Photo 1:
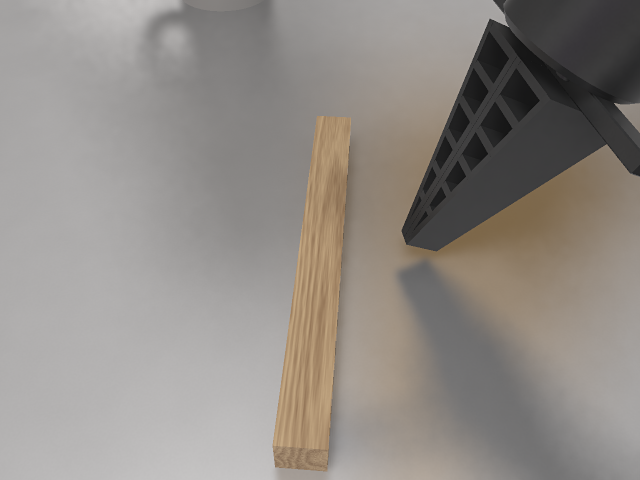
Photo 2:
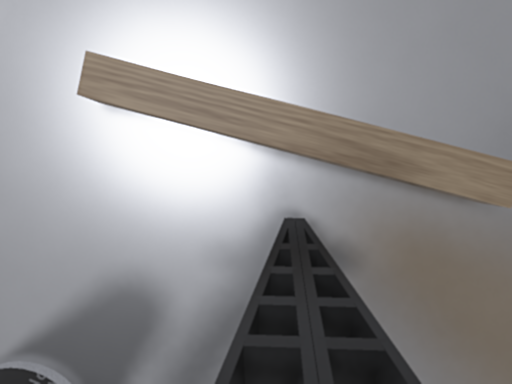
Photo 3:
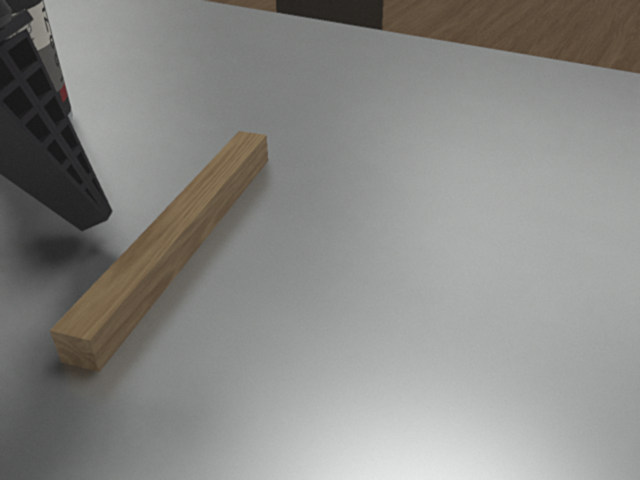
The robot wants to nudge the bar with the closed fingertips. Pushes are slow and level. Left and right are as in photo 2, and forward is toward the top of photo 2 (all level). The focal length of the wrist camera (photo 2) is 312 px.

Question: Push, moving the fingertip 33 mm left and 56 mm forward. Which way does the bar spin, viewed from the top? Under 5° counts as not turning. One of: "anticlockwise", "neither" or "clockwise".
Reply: clockwise

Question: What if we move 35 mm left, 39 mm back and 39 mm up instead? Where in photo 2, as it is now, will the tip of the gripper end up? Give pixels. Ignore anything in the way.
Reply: (188, 383)
